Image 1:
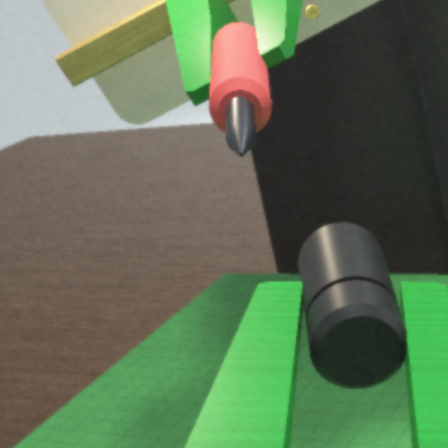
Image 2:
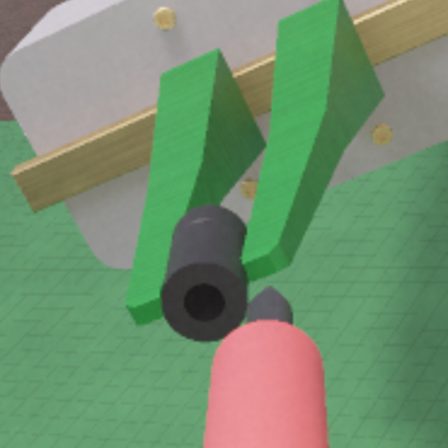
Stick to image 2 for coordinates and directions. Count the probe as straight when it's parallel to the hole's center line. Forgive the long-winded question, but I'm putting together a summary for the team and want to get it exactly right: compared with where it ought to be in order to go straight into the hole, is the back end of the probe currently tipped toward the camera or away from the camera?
Toward

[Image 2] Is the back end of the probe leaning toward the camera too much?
Yes

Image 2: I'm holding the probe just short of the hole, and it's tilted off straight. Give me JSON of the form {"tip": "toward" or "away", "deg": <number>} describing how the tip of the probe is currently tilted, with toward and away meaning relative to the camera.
{"tip": "away", "deg": 2}

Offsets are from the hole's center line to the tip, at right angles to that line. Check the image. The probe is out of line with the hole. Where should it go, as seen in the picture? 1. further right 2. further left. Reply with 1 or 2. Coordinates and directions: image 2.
2

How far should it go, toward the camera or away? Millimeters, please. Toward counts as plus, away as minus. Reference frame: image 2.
-14.7 mm

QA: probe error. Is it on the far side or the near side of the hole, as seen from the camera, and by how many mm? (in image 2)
Near side, 14.7 mm
